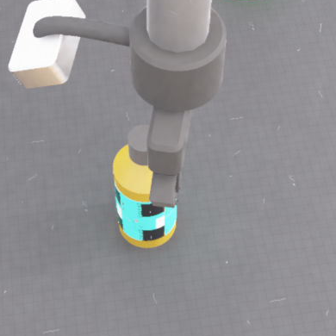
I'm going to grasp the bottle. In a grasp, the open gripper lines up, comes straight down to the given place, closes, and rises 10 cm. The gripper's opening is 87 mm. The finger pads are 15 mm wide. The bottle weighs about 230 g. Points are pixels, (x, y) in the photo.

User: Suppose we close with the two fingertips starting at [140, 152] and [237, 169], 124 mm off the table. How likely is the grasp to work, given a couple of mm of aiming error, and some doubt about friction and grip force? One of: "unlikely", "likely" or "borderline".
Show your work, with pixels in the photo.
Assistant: Way in: a finger hits the bottle at [137, 142].
Answer: unlikely
